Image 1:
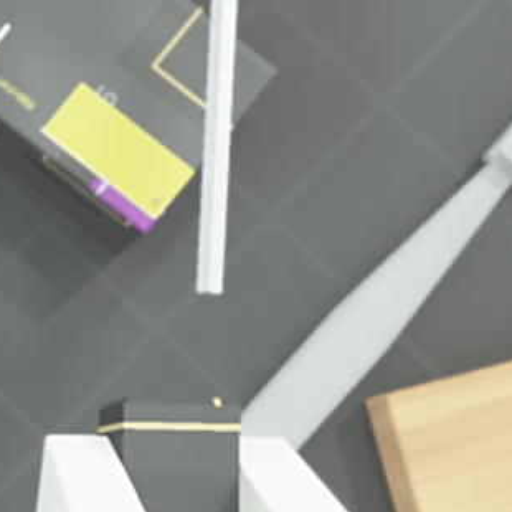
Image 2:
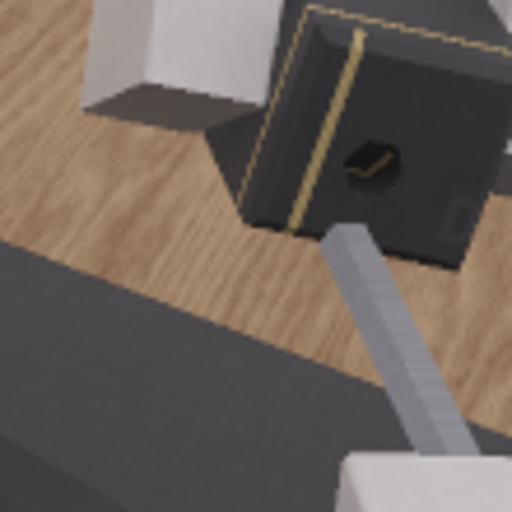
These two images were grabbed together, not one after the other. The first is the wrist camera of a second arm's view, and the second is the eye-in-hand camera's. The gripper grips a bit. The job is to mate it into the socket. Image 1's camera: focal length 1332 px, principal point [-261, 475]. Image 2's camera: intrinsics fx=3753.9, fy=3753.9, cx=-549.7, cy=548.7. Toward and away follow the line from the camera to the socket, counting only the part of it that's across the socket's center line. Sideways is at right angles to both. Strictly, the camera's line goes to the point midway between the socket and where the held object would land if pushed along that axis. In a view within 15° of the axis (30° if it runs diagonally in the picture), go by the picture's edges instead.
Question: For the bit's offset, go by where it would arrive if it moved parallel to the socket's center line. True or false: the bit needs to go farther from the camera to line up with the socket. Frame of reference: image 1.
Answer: False

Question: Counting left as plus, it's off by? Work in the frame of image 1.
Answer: -4.2 mm

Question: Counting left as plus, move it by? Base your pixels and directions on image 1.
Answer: 4.2 mm

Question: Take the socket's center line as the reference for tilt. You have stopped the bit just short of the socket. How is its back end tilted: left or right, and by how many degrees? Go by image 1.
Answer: Right, 1.7°

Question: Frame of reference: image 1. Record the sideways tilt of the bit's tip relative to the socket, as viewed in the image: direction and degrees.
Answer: Left, 1.7°
